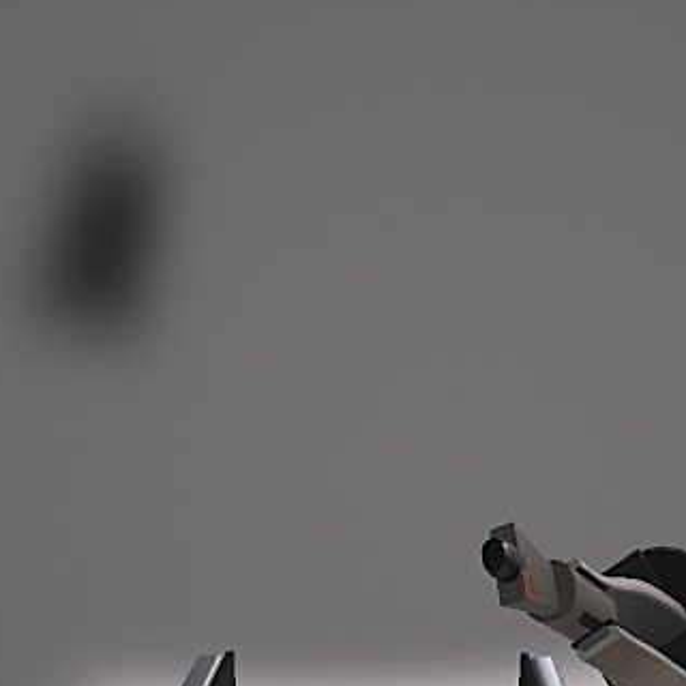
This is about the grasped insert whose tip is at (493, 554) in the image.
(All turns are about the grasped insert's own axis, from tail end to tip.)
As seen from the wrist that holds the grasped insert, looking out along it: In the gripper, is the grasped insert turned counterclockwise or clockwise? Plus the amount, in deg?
Counterclockwise, 17°
